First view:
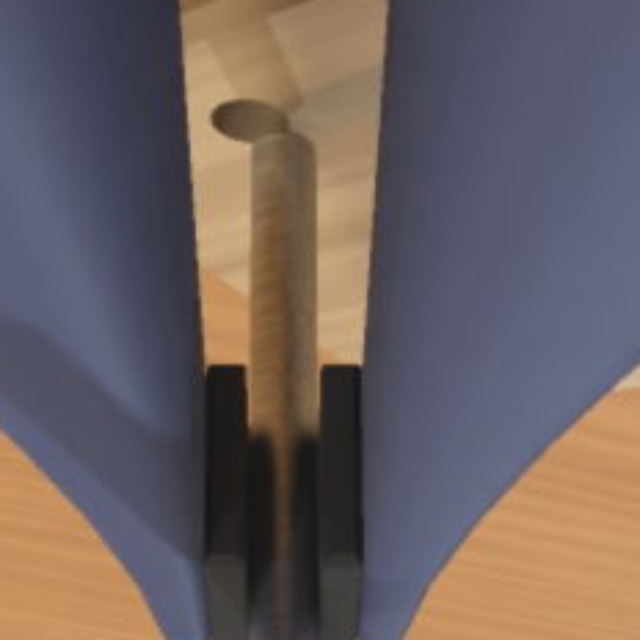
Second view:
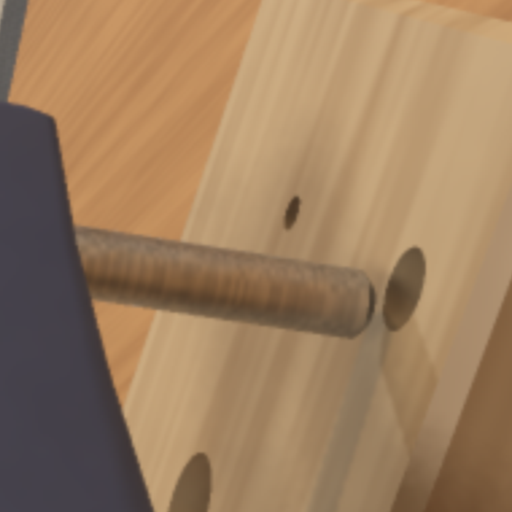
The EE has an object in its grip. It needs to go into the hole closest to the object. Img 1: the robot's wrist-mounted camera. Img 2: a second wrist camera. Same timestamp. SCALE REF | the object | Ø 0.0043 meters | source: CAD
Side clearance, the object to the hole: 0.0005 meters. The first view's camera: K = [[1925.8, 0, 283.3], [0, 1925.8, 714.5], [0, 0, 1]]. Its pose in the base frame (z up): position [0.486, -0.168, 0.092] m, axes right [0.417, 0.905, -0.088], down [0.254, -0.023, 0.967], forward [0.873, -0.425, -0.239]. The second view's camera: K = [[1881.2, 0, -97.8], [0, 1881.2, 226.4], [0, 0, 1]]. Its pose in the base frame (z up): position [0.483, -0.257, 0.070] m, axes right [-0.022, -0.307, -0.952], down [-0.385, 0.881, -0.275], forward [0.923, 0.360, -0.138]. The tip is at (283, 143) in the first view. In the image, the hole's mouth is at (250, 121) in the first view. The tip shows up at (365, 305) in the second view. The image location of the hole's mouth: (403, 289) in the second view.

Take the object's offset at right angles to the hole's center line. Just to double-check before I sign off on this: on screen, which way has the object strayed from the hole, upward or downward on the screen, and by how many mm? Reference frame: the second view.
Downward, 1.6 mm
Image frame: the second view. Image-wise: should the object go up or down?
Up
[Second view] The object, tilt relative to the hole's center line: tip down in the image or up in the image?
Up
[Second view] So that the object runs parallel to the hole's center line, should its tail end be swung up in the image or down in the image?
Up
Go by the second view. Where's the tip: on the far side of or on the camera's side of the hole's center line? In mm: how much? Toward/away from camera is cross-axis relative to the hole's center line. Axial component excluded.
Far side, 1.6 mm
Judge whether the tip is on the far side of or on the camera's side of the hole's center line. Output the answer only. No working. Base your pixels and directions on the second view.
Far side
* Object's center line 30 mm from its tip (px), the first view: (283, 569)
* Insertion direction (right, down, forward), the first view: [0.09, -0.97, 0.24]
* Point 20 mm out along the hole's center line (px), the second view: (88, 195)
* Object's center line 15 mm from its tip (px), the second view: (125, 268)
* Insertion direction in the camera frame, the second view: [0.95, 0.27, 0.14]
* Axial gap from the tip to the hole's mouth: 1.3 mm
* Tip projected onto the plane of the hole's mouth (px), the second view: (385, 311)
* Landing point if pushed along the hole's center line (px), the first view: (285, 125)
